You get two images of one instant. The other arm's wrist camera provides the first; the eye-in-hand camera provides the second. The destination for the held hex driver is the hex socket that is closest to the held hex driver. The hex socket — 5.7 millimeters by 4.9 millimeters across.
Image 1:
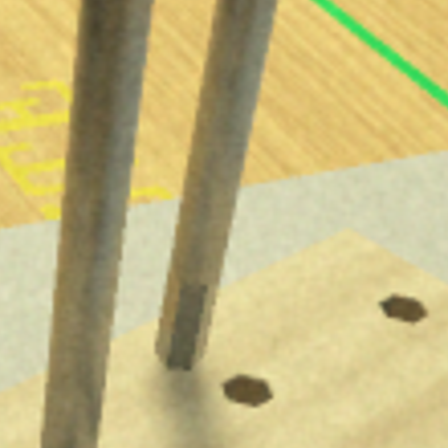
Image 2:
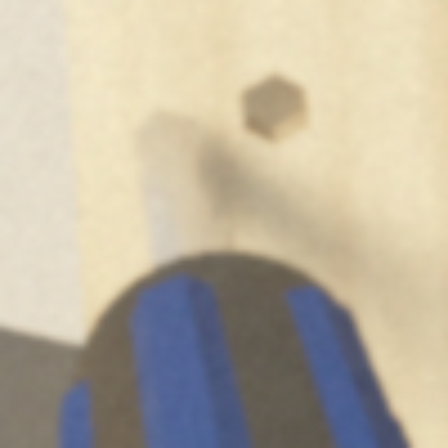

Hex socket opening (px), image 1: (247, 390)
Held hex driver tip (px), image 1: (178, 357)
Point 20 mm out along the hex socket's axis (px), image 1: (288, 202)
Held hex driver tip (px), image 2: (166, 140)
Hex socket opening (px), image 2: (275, 110)
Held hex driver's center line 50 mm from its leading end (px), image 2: (206, 315)
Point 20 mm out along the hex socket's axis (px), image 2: (293, 167)
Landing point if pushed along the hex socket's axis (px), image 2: (166, 140)
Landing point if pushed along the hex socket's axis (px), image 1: (178, 359)
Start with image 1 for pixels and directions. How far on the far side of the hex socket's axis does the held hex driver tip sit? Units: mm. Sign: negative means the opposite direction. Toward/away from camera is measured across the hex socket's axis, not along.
3.4
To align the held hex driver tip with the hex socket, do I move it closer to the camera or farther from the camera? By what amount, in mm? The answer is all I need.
Closer, 3.4 mm
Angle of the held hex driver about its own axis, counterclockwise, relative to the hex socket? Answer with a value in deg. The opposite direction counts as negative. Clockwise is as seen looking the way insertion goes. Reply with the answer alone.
14
